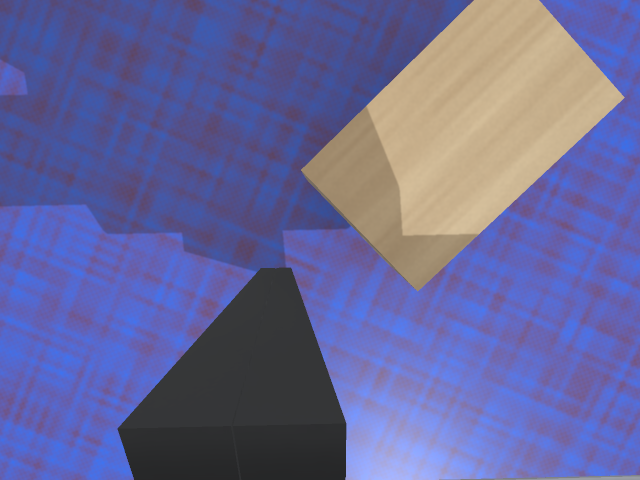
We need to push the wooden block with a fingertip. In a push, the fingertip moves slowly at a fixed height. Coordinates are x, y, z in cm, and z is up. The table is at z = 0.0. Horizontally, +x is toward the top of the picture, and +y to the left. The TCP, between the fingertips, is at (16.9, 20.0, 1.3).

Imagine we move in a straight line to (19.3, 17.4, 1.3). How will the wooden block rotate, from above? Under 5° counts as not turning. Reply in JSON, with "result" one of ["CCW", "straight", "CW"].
{"result": "straight"}

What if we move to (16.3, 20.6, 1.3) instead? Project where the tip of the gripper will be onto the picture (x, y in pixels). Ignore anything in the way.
(251, 316)

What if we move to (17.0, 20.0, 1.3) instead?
(278, 287)
